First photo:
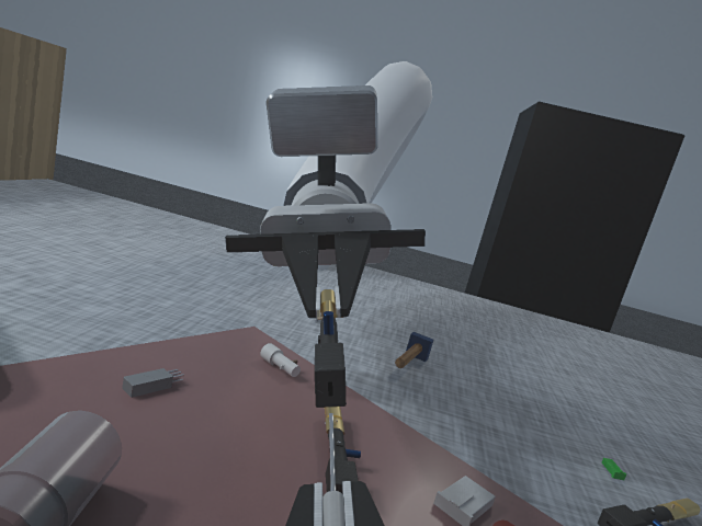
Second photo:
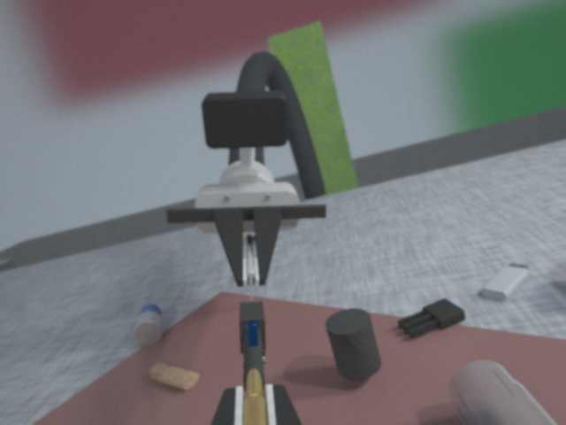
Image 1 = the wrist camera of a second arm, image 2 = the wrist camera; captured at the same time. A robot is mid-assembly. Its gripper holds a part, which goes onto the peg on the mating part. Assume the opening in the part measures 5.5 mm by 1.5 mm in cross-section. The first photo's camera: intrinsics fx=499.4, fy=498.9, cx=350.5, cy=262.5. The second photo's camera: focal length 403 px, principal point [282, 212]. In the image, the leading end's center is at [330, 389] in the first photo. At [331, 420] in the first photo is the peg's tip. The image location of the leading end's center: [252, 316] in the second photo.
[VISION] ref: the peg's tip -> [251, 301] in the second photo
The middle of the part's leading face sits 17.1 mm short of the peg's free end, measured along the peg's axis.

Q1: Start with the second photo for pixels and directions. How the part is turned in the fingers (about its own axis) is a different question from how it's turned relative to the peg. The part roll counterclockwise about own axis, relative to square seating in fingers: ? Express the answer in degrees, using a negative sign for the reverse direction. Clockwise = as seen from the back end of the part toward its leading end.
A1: 0.0
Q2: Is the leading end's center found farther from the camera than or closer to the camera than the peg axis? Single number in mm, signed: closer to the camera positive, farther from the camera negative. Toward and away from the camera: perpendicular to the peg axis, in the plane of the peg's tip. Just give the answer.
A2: 0.0
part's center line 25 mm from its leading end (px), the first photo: [329, 353]
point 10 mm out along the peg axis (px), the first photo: [330, 401]
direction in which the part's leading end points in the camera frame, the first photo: [0.05, 0.30, -0.95]
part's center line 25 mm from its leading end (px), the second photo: [252, 343]
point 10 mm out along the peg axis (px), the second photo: [251, 309]
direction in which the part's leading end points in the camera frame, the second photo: [-0.09, -0.17, 0.98]
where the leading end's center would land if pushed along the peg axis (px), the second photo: [251, 301]
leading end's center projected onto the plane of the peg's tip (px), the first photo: [331, 420]
